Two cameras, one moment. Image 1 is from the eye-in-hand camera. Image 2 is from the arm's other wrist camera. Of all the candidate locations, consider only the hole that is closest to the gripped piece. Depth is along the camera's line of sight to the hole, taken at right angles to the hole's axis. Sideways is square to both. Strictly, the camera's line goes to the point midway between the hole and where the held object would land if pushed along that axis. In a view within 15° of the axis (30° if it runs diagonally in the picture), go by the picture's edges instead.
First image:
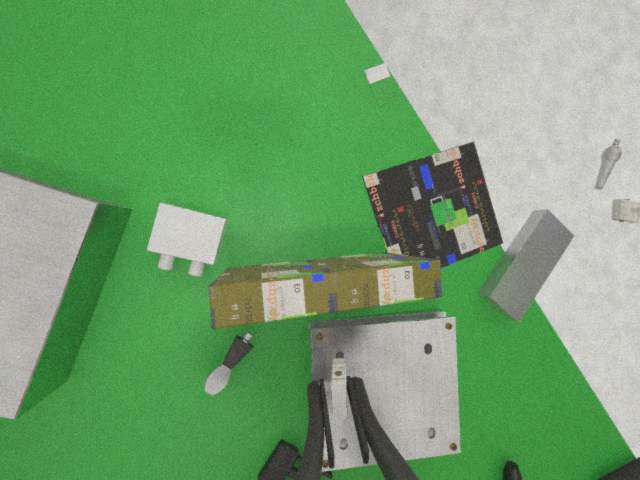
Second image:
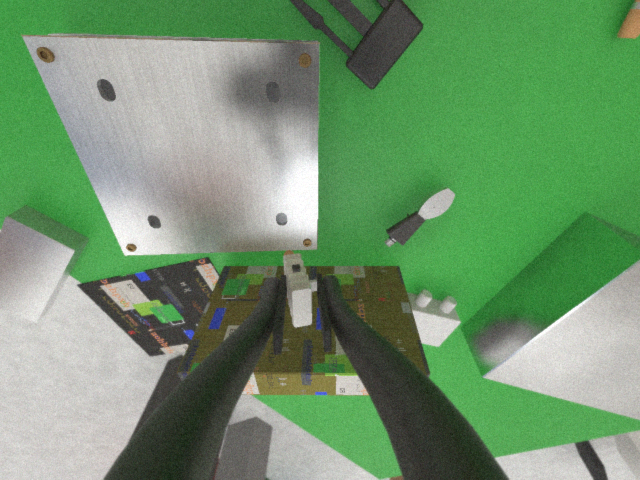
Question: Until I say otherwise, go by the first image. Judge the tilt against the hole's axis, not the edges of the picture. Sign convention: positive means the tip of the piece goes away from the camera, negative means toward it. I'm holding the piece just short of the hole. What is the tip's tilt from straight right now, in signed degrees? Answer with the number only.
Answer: -2
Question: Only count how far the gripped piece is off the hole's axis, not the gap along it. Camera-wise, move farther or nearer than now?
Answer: Farther
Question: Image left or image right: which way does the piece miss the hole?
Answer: Image left
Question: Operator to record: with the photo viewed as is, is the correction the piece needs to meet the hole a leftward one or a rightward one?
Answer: Rightward
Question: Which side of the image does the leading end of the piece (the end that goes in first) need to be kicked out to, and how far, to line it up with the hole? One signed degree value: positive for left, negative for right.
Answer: 10°
